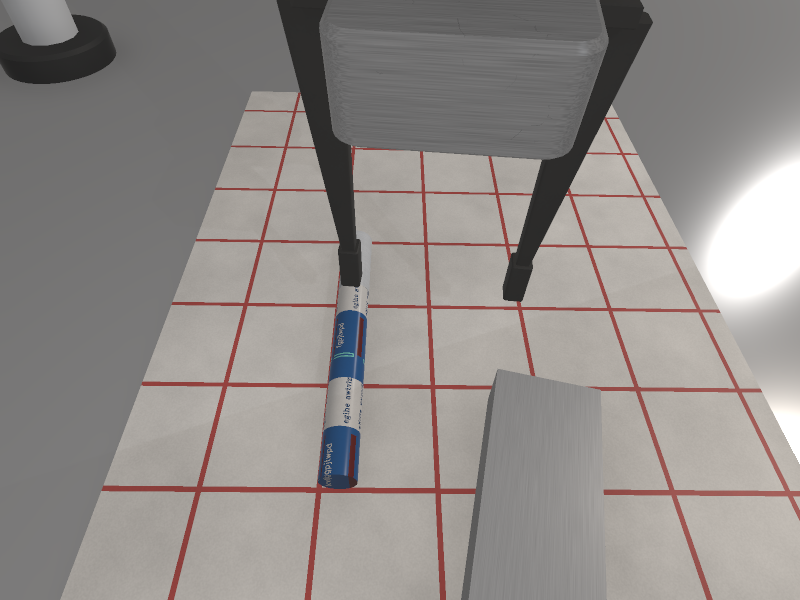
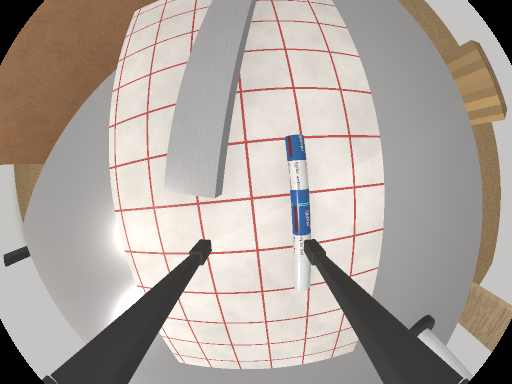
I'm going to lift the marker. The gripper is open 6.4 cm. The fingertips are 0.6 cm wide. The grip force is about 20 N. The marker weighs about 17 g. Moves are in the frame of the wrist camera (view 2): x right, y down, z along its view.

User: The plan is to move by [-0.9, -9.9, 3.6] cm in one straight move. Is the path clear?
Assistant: No

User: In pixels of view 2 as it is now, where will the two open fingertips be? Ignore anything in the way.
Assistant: [212, 125] and [282, 123]

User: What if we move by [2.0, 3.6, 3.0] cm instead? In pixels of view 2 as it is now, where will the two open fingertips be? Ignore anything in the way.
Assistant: [243, 273] and [313, 271]

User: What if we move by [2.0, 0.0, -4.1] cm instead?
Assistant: [232, 272] and [359, 264]
